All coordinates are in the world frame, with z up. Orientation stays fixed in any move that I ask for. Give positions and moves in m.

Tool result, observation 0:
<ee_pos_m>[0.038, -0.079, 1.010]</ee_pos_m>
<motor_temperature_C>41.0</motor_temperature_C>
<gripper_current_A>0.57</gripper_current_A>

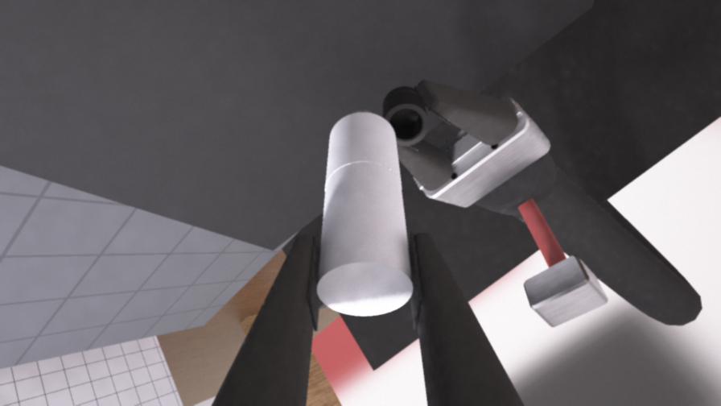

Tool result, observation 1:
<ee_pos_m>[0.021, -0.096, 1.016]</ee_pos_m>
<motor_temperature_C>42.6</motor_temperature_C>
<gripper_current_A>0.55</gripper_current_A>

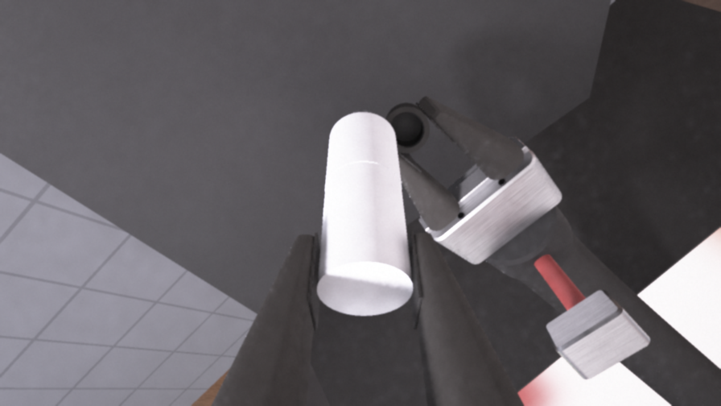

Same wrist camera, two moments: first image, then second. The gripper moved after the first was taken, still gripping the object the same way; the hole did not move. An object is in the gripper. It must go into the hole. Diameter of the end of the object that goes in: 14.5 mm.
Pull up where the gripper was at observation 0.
[0.038, -0.079, 1.010]
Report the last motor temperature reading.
42.6 C
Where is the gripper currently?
[0.021, -0.096, 1.016]
